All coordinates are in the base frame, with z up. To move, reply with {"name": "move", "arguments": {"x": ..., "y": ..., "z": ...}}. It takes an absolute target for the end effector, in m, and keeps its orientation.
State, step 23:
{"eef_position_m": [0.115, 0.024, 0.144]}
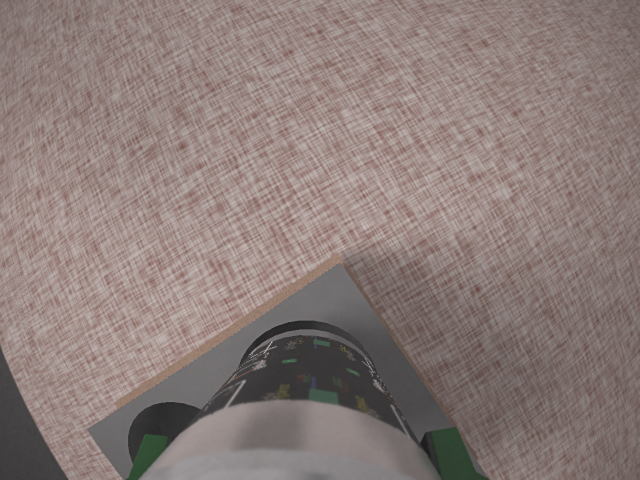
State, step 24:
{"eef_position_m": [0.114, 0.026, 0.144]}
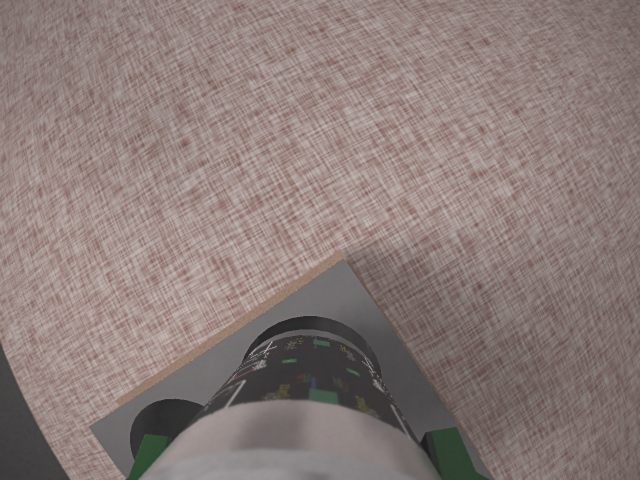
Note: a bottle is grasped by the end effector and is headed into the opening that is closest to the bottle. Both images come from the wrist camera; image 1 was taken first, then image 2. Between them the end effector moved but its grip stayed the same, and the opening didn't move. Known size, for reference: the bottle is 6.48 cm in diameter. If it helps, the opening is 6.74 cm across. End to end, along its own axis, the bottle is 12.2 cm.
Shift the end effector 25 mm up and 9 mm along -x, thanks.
{"name": "move", "arguments": {"x": 0.105, "y": 0.026, "z": 0.169}}
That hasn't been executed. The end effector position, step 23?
[0.115, 0.024, 0.144]
